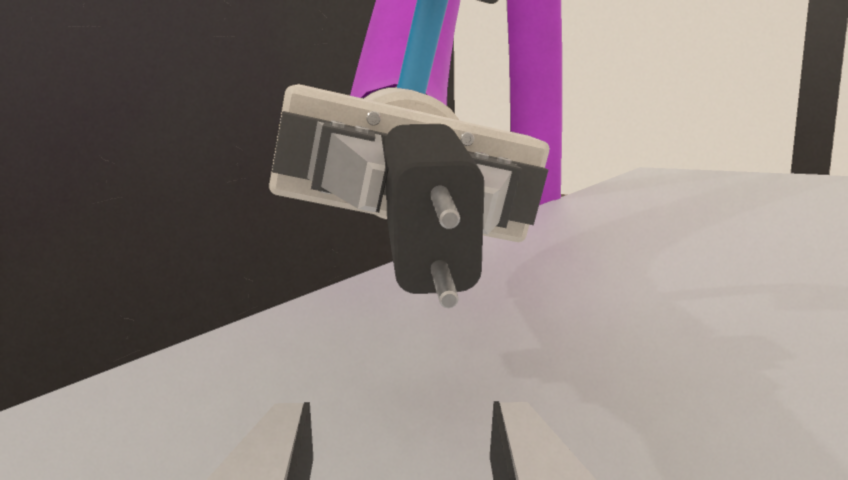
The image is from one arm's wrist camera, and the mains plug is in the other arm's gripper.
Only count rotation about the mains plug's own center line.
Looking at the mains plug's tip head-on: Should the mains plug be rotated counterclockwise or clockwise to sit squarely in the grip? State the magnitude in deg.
Clockwise, 14 degrees
